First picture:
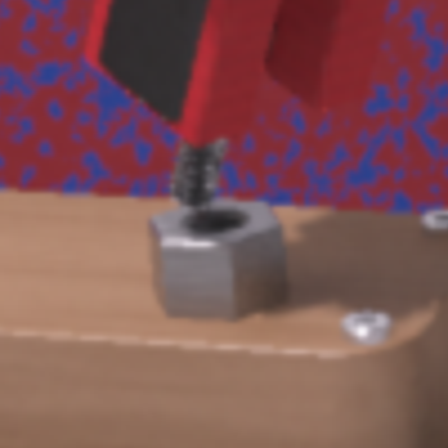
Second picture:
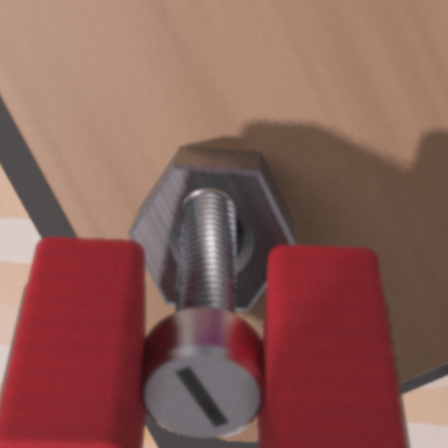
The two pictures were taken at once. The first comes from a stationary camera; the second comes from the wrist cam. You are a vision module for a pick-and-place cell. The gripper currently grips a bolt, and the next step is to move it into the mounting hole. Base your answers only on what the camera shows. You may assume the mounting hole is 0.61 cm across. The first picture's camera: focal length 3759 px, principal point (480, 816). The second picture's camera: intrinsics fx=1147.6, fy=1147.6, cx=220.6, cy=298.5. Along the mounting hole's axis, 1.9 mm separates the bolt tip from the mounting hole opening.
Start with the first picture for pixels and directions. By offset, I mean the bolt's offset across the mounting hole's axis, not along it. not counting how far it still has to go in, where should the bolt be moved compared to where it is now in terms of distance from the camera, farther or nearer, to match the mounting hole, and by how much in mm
nearer, 2 mm
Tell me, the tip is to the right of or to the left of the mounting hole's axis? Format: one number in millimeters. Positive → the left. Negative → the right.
2
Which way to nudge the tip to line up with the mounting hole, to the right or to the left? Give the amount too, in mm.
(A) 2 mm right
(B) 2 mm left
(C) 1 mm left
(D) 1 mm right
A
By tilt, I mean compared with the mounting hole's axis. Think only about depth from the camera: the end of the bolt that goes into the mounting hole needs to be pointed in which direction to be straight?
Toward the camera
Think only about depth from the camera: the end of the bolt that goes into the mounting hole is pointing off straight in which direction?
Away from the camera
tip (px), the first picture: (191, 197)
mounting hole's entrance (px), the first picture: (215, 220)
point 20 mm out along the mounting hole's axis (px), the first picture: (201, 42)
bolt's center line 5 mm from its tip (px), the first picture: (200, 159)
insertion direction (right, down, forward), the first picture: [0.04, 0.87, 0.49]
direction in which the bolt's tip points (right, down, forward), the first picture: [-0.25, 0.73, 0.64]
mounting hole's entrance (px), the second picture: (211, 240)
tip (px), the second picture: (208, 210)
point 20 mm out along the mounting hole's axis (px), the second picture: (197, 312)
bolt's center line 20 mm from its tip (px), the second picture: (203, 358)
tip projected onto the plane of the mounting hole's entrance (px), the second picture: (209, 204)
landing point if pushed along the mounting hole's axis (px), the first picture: (192, 214)
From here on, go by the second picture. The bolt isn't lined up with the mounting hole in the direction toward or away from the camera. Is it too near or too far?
Too near
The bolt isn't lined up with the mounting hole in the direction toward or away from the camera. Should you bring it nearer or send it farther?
Farther
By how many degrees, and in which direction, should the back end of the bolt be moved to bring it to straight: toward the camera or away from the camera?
20°, toward the camera
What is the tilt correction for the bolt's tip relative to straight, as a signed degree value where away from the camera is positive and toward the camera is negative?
+20°
